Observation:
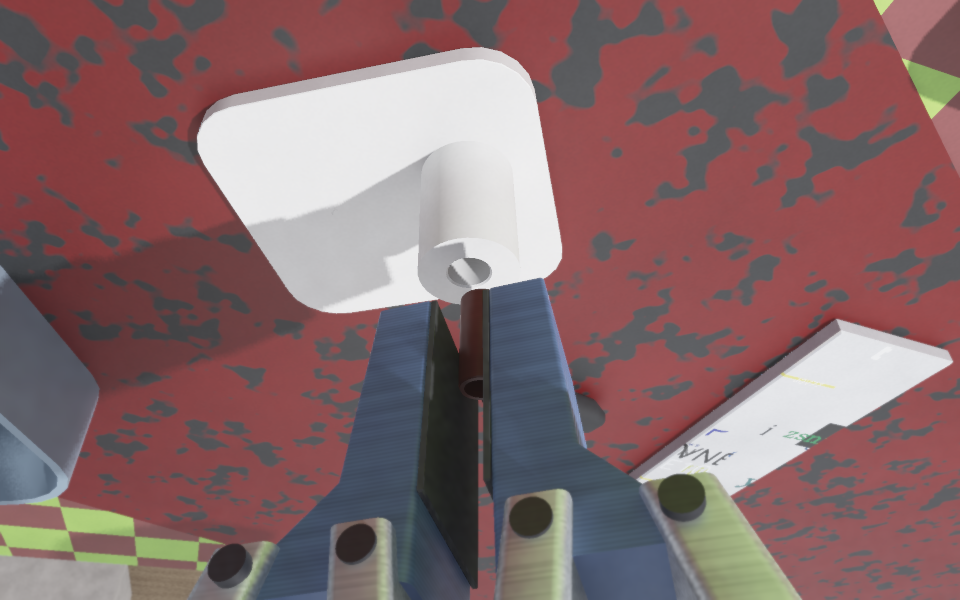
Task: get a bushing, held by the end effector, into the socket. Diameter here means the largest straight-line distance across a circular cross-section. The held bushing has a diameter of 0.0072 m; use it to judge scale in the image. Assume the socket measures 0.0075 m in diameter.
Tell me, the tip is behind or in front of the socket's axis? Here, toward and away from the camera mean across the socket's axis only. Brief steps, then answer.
Tip at (482, 301), socket at (469, 273)
Gap along the axis ≈ 7.8 mm
Pushed straight in, it lands at (480, 267)
Its miss has a component of 5.7 px toward the viewer
Scale that way ≈ 3.71 px/mm
Offset = 5.7 / 3.71 = 1.5 mm
=> in front
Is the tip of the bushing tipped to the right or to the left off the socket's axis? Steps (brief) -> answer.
Tip at (482, 301)
10 mm back along its center line: (481, 351)
If it were straight, that would be at (483, 350)
The difference has a component of 2.0 px to the left
At about 6.24 px/mm, that's 2.0 / 6.24 = 0.3 mm
Its back end leans asin(0.3 / 10) = 2° that way, so its tip points to the right
=> right
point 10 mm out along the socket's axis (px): (470, 318)
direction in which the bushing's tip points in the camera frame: [0.01, -0.79, 0.61]
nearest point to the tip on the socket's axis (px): (469, 307)
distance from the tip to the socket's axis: 2.6 mm
